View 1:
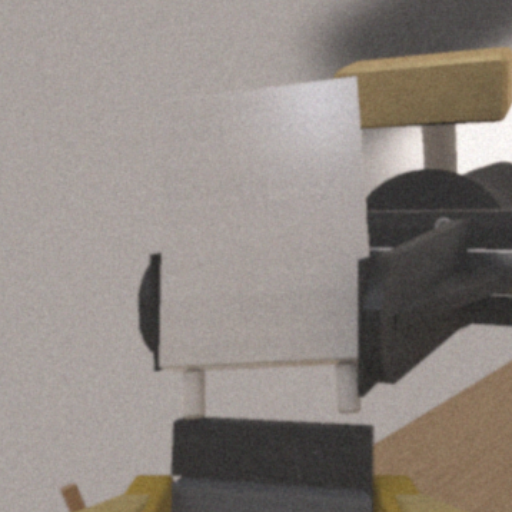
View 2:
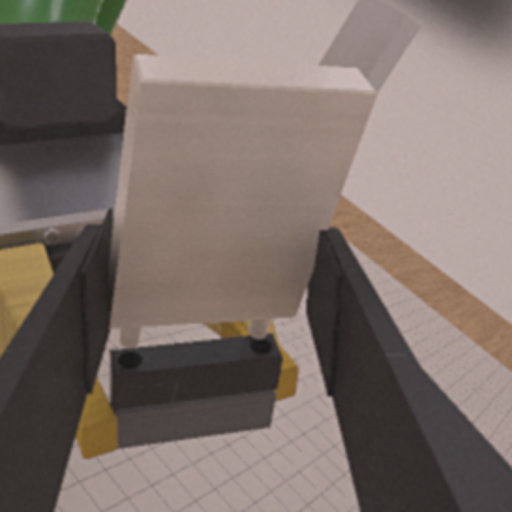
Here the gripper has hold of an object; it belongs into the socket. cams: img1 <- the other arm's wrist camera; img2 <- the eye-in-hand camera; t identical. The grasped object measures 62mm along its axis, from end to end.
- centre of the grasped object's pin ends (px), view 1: (270, 416)
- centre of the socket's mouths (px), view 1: (273, 422)
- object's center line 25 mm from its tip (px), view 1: (266, 278)
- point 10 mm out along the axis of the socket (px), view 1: (275, 366)
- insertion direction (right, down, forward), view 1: [-0.02, 0.99, -0.12]
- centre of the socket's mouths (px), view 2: (197, 352)
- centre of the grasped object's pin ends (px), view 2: (194, 337)
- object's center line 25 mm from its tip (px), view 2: (216, 249)
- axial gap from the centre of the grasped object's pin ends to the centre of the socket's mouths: 1 mm
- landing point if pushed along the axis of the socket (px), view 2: (194, 342)
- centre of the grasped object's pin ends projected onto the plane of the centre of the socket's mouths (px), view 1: (269, 424)
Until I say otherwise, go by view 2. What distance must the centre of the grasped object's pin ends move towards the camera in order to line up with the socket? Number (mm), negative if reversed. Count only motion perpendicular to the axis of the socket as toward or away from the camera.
3
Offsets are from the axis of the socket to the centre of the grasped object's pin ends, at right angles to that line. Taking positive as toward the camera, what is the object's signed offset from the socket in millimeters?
-3 mm
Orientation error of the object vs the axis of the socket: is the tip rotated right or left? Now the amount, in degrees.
6° left
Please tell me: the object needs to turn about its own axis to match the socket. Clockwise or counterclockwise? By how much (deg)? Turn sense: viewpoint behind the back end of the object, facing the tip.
1° clockwise
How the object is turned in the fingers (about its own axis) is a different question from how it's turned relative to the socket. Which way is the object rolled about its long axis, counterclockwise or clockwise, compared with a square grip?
counterclockwise
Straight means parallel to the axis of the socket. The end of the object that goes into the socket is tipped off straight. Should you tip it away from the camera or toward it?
toward
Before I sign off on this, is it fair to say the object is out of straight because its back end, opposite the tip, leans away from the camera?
No
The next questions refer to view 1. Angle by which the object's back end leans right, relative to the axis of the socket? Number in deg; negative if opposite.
-3
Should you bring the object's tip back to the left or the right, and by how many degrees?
The left, 3°
